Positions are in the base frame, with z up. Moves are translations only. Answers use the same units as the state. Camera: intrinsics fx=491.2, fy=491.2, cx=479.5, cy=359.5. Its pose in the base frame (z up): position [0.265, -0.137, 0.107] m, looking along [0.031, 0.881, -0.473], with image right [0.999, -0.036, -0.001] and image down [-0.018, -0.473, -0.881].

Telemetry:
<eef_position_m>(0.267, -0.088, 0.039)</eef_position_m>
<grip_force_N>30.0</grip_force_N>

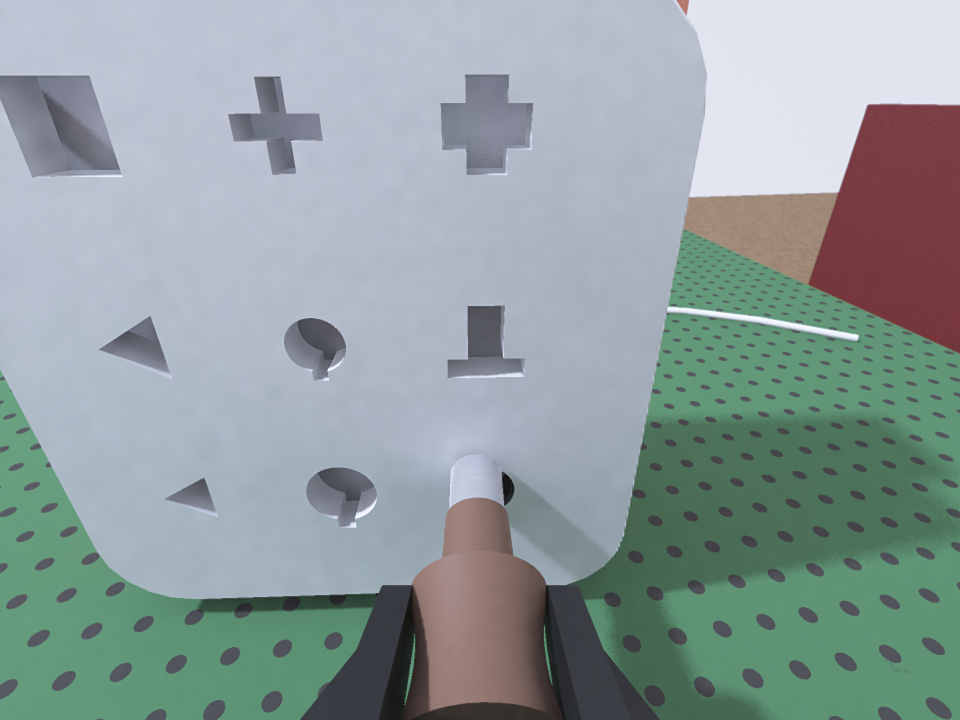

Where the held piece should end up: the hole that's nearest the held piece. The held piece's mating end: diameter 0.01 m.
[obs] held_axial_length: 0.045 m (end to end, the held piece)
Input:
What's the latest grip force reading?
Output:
30.0 N
